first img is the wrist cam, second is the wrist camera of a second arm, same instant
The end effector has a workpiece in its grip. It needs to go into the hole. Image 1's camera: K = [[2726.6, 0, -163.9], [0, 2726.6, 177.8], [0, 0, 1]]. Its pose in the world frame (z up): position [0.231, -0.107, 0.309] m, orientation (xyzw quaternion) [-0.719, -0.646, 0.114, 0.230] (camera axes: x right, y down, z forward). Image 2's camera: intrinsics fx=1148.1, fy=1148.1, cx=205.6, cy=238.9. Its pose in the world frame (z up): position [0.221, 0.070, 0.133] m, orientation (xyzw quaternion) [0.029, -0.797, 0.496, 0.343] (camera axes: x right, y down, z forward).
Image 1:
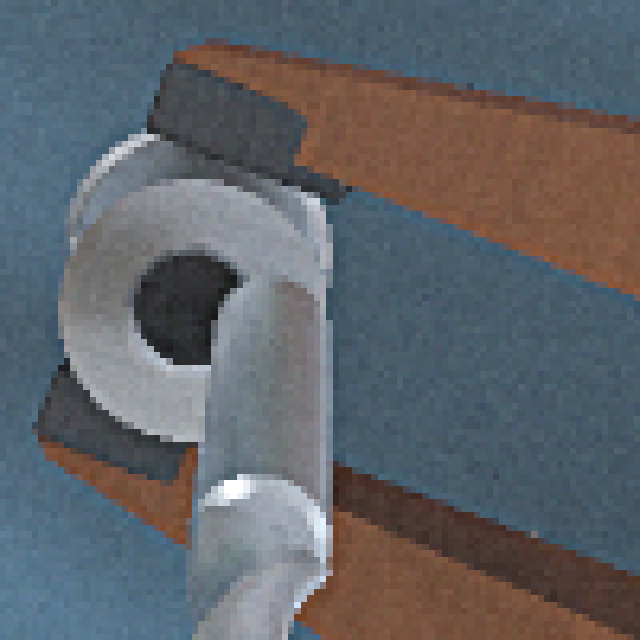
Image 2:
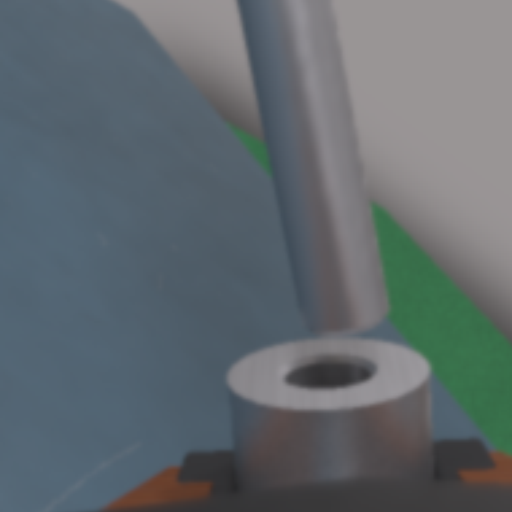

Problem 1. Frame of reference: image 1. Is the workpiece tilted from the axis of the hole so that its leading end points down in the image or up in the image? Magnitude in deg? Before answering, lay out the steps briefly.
Leading end at x=272, y=328
50 mm back along its center line: x=258, y=552
If it were straight, that would be at x=283, y=472
The difference has a component of 83.1 px down in the image
At about 13.81 px/mm, that's 83.1 / 13.81 = 6.0 mm
Its back end leans asin(6.0 / 50) = 7° that way, so its leading end points up in the image
So: 7 degrees up
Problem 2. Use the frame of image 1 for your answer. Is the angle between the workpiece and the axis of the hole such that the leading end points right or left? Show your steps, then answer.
Leading end at x=272, y=328
50 mm back along its center line: x=258, y=552
If it were straight, that would be at x=283, y=472
The difference has a component of 23.2 px left
At about 14.41 px/mm, that's 23.2 / 14.41 = 1.6 mm
Its back end leans asin(1.6 / 50) = 2° that way, so its leading end points right
So: right
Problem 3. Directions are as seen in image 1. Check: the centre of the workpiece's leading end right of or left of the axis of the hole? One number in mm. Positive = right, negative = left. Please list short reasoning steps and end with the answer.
Leading end at x=272, y=328, hole at x=191, y=311
Gap along the axis ≈ 8.0 mm
Pushed straight in, it lands at x=270, y=311
Its miss has a component of 78.9 px right
Scale that way ≈ 11.1 px/mm
Offset = 78.9 / 11.1 = 7.1 mm
So: +7.1
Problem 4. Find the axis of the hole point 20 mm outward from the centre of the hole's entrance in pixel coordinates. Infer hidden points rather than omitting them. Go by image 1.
x=188, y=357
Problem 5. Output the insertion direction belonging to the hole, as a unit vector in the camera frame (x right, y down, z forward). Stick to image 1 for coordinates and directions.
[0.14, -0.15, 0.98]
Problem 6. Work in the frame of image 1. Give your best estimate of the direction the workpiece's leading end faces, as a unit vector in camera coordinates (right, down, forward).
[0.17, -0.26, 0.95]
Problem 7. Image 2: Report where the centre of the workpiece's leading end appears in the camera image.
x=346, y=323
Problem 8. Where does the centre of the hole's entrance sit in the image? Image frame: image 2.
x=327, y=371
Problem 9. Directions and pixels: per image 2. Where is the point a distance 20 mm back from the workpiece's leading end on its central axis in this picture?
x=314, y=153
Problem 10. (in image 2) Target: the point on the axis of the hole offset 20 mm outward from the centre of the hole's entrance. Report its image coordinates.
x=317, y=210
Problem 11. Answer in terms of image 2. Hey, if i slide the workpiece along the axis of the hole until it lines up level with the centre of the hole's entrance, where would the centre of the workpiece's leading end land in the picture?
x=350, y=390
